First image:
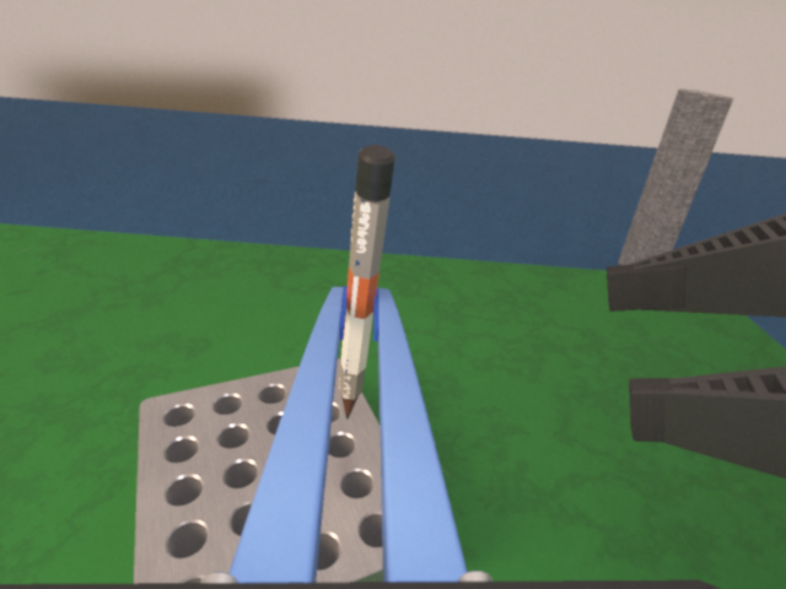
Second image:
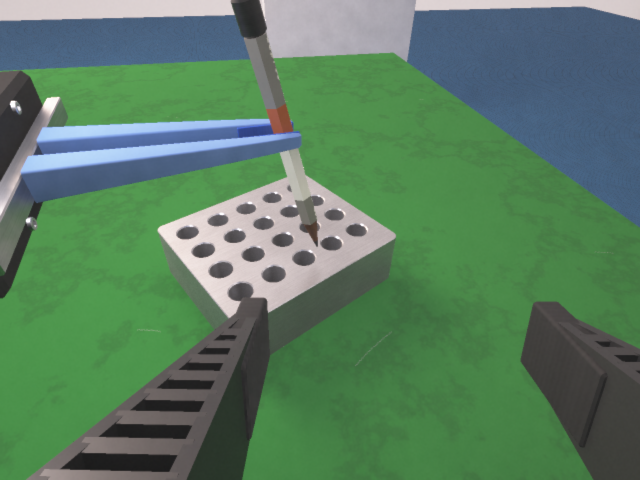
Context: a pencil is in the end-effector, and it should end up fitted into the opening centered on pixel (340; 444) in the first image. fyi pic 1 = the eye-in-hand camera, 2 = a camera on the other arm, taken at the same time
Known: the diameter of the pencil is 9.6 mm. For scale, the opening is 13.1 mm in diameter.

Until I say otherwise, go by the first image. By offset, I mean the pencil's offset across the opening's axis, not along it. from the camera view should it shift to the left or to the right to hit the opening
to the left

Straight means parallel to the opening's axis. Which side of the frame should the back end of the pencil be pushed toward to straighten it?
Left

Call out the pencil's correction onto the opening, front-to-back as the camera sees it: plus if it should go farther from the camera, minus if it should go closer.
-6.9 mm

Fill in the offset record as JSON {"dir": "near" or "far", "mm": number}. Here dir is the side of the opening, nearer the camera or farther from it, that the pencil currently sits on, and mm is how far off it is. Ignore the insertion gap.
{"dir": "far", "mm": 6.9}

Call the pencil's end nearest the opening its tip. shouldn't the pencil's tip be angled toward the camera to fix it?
yes
